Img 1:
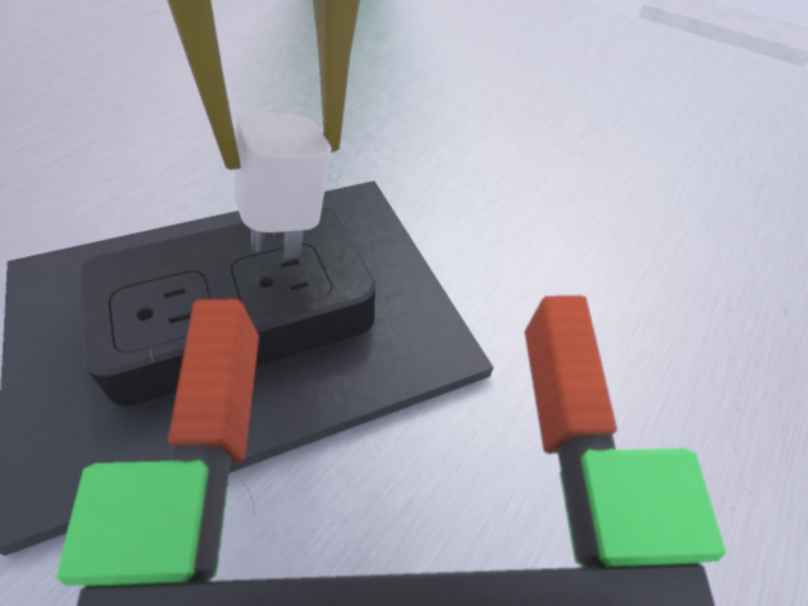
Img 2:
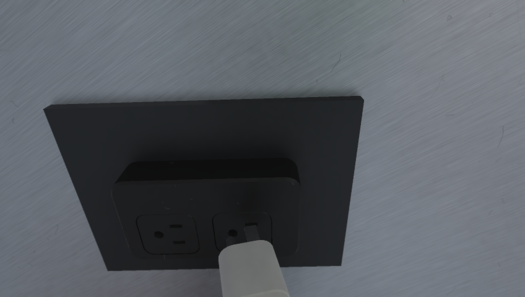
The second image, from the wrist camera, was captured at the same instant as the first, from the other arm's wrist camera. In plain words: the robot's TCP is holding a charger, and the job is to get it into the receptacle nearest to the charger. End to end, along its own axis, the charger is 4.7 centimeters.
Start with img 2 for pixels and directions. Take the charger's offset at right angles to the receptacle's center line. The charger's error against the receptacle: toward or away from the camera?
Toward
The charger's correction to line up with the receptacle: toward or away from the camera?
Away
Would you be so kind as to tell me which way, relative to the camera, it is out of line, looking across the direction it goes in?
Toward the camera
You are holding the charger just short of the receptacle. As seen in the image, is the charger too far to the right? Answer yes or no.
No
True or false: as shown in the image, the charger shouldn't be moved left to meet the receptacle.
True
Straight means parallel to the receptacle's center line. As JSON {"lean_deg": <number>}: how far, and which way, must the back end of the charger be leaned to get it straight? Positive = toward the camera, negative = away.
{"lean_deg": -3}
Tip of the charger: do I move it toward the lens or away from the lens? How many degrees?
Toward the lens, 3°
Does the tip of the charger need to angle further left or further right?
Further right
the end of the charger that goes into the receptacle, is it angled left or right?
left
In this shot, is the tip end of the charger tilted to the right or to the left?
It's tilted to the left.
